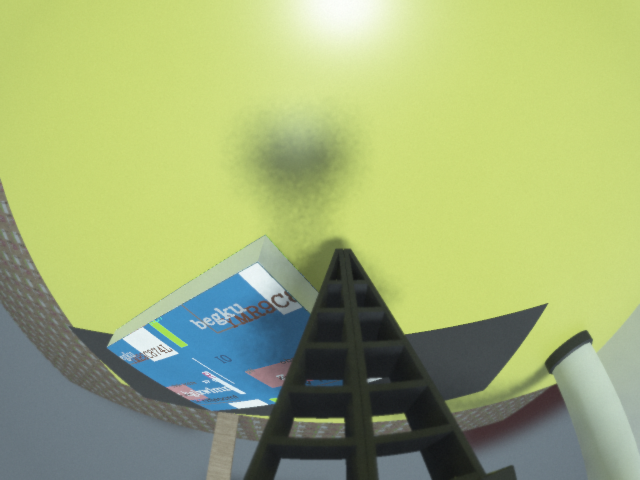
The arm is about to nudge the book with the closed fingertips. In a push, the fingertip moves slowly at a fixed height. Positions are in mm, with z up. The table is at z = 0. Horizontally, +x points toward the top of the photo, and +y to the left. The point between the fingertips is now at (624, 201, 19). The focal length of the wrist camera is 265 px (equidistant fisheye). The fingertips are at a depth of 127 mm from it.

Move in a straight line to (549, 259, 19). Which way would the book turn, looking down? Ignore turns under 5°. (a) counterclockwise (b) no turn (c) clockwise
b

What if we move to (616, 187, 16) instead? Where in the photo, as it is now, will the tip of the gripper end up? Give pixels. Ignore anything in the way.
(368, 269)

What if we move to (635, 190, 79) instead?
(390, 360)
